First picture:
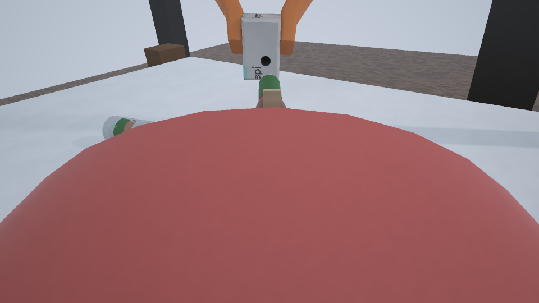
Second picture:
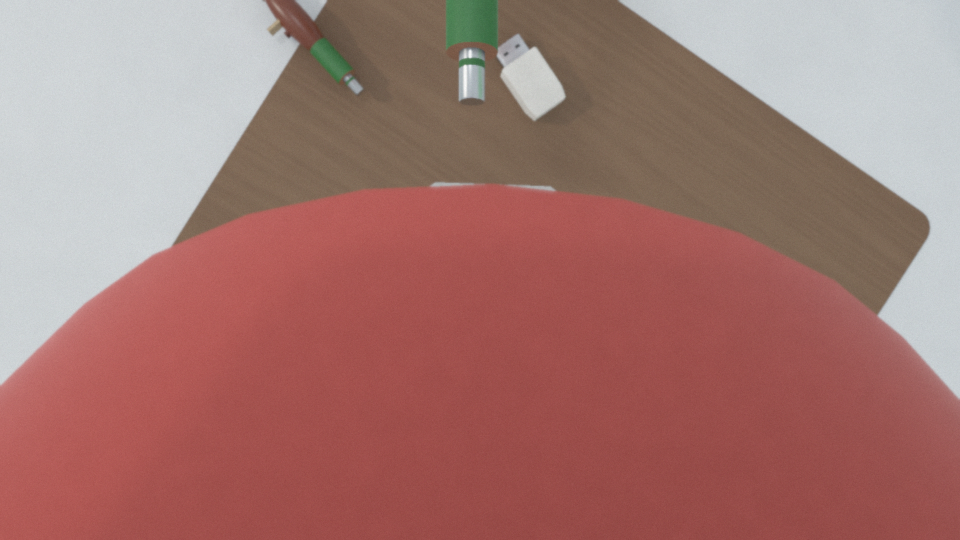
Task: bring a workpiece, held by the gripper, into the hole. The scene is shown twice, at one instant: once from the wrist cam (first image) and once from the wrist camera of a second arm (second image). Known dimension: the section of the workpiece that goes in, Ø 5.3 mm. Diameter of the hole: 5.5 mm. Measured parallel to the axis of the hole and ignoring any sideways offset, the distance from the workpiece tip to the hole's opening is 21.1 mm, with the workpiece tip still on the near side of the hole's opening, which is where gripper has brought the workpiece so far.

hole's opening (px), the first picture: (265, 61)
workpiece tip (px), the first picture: (268, 77)
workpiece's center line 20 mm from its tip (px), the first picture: (269, 92)
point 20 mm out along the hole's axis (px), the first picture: (264, 73)
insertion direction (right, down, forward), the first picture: [0.02, -0.56, 0.83]
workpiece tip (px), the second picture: (471, 101)
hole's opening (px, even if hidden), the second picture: (479, 204)
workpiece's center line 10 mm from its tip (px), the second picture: (471, 52)
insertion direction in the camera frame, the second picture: [-0.04, 1.00, -0.04]
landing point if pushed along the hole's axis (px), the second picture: (467, 205)
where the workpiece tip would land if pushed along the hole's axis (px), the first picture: (269, 64)
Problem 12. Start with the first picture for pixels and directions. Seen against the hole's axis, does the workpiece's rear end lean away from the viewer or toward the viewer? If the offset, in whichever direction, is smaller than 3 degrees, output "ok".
ok
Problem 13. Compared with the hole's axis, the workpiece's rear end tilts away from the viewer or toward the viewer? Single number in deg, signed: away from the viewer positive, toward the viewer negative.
-1
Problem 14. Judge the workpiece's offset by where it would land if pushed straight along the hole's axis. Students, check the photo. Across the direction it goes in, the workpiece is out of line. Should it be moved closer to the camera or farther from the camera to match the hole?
Closer
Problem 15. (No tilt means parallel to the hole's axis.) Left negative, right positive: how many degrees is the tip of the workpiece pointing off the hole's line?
-2°
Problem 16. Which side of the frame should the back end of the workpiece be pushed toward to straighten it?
Left
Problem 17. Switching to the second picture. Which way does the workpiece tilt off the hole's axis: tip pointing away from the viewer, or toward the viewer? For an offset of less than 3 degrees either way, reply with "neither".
neither
